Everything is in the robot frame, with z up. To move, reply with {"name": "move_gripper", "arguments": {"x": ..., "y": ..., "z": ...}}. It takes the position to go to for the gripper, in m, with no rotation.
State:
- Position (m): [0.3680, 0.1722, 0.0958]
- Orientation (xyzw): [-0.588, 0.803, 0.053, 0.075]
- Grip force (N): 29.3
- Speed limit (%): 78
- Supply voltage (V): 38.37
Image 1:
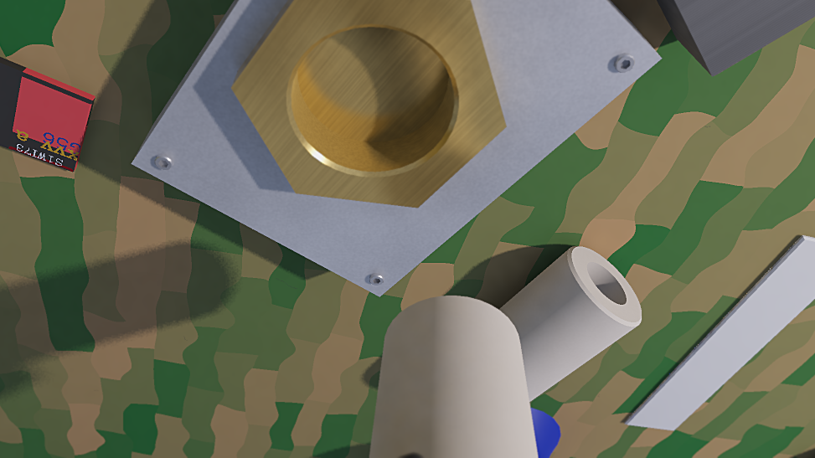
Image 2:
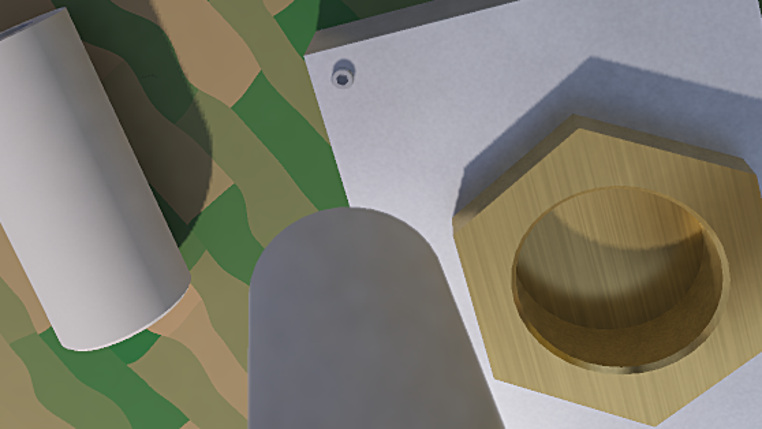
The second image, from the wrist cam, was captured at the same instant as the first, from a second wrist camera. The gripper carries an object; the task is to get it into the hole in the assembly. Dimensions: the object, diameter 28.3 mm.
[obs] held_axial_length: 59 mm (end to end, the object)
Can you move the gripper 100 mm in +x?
{"name": "move_gripper", "arguments": {"x": 0.4680, "y": 0.1722, "z": 0.0958}}
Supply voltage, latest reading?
38.37 V
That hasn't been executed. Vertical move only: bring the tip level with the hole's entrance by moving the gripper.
{"name": "move_gripper", "arguments": {"x": 0.3680, "y": 0.1722, "z": 0.0672}}
